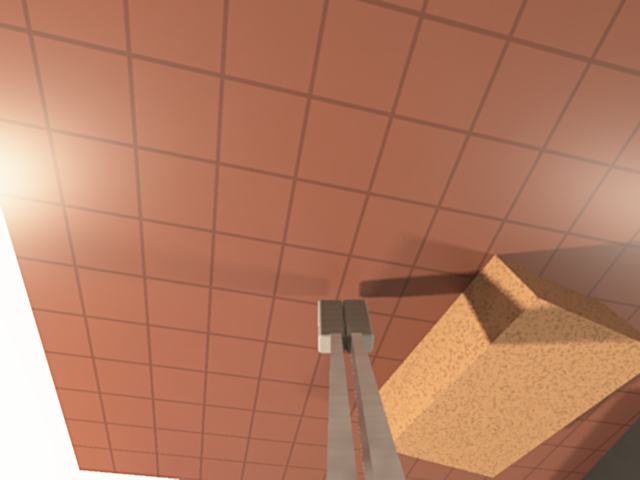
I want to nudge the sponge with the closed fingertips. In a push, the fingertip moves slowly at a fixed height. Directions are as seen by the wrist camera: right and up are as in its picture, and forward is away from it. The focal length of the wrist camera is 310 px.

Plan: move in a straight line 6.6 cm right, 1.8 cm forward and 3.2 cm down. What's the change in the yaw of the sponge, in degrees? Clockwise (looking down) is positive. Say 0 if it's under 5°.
0

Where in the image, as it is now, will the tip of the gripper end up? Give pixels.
(481, 367)

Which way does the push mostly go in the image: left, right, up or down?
right

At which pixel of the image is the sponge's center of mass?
(493, 378)
